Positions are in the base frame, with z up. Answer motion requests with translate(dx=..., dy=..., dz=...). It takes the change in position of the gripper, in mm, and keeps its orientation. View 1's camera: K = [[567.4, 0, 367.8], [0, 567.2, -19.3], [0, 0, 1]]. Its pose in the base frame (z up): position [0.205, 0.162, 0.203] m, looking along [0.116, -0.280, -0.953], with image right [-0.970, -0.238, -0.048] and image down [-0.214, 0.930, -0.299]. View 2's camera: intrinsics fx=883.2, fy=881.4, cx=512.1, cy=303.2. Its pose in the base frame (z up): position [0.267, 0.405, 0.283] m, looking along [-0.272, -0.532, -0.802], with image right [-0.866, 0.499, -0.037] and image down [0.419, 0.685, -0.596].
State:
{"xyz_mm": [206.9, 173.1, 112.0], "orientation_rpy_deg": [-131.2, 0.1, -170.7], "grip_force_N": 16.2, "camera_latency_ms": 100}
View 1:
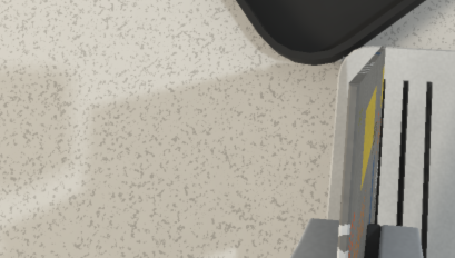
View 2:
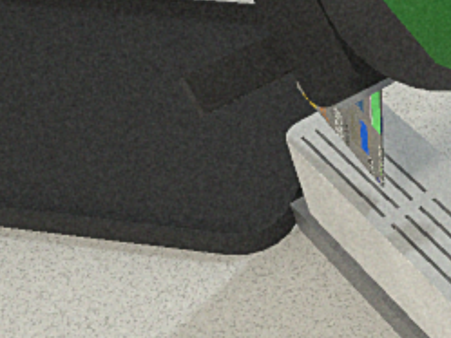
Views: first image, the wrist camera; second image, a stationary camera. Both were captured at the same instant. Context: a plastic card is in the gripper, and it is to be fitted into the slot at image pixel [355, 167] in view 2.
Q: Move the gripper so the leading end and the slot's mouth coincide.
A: translate(dx=-1.1, dy=6.2, dz=-11.0)
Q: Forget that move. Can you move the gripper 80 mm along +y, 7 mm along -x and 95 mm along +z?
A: translate(dx=-7.0, dy=80.0, dz=95.0)
